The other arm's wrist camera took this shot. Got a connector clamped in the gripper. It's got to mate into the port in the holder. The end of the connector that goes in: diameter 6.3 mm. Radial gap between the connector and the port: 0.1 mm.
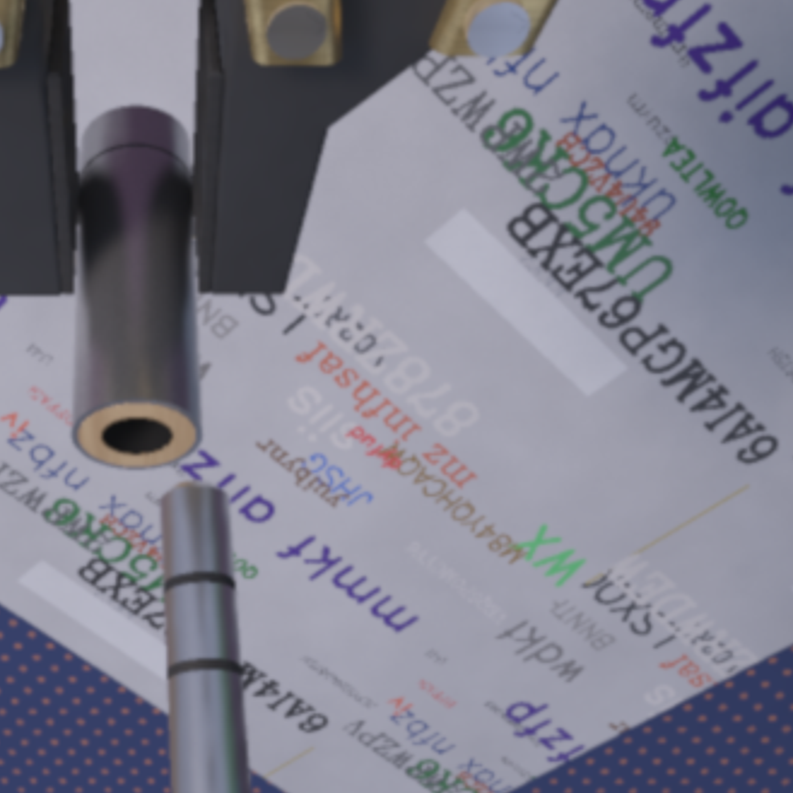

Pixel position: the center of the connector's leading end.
(193, 490)
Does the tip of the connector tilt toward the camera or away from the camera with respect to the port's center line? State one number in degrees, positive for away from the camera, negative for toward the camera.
-5
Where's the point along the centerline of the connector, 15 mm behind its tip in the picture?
(203, 651)
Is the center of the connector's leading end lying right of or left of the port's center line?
Right
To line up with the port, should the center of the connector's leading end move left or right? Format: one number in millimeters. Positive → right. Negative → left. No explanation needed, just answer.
-5
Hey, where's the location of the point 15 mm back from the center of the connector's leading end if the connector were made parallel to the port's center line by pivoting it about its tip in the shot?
(199, 646)
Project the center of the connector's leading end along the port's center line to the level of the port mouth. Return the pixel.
(192, 453)
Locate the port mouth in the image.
(137, 436)
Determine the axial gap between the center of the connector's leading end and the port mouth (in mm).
4
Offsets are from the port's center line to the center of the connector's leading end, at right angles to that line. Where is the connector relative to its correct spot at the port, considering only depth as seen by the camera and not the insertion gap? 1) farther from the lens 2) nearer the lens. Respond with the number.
1
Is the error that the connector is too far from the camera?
Yes
